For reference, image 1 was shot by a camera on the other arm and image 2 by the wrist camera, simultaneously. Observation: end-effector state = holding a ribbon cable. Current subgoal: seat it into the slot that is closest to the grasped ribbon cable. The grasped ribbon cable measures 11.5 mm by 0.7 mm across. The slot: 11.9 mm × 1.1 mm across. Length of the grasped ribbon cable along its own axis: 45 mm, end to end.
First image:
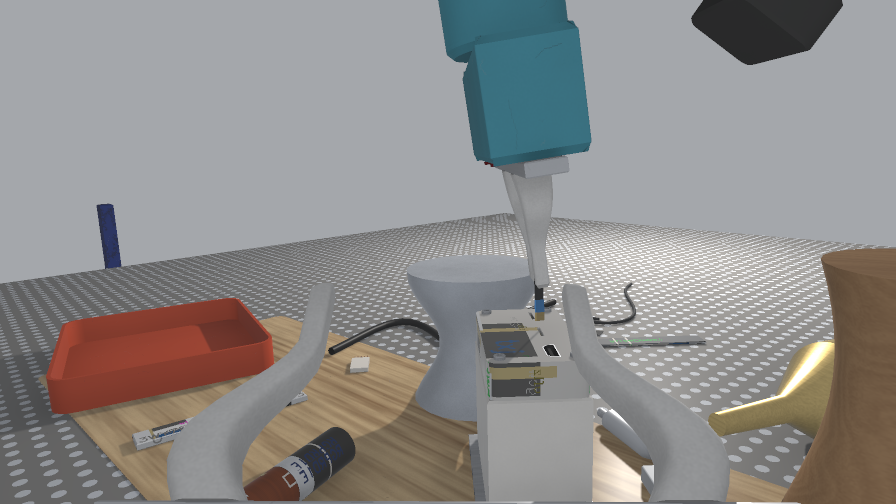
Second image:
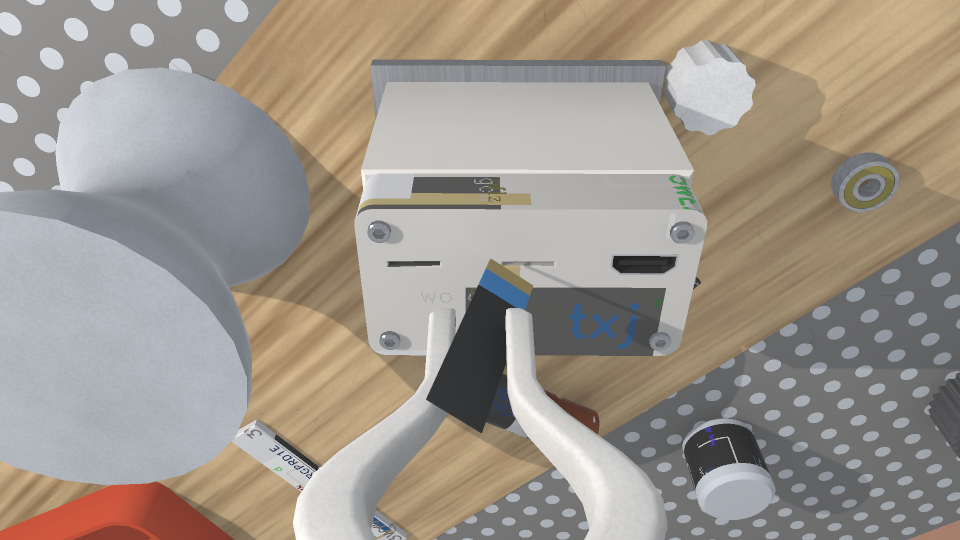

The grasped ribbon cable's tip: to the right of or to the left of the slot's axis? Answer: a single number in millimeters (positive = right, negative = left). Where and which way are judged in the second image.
-4.1
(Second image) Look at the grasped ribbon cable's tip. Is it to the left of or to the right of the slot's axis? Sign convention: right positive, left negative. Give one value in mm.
-4.1
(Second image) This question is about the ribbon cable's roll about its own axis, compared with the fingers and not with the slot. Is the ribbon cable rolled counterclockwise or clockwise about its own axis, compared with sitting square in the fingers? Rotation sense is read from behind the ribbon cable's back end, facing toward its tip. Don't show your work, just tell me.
clockwise
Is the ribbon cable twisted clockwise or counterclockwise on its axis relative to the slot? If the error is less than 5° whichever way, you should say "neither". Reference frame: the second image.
clockwise
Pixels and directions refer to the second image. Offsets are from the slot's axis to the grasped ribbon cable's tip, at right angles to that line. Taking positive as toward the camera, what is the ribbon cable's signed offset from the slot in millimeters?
+1.0 mm
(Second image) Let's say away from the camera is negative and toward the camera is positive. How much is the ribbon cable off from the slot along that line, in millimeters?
+1.0 mm
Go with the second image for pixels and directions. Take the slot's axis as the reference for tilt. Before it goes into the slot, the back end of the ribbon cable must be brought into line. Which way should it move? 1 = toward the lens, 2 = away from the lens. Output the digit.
2
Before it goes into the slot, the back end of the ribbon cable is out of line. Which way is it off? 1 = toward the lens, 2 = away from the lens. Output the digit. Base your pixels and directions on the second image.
1
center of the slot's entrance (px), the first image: (540, 331)
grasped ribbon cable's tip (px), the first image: (539, 320)
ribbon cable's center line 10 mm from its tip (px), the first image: (539, 299)
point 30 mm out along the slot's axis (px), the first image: (540, 269)
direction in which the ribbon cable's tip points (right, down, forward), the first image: [0.02, 1.00, -0.08]
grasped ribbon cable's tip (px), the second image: (511, 272)
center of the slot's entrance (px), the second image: (528, 264)
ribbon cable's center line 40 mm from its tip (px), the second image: (461, 397)
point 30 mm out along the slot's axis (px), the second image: (537, 353)
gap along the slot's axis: 4.1 mm
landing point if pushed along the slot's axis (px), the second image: (510, 262)
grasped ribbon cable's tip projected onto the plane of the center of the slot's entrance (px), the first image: (540, 328)
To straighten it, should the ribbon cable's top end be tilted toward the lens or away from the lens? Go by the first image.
Toward the lens, 14.8 degrees.
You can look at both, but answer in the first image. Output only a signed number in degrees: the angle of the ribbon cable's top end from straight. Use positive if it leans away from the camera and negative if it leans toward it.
14.8
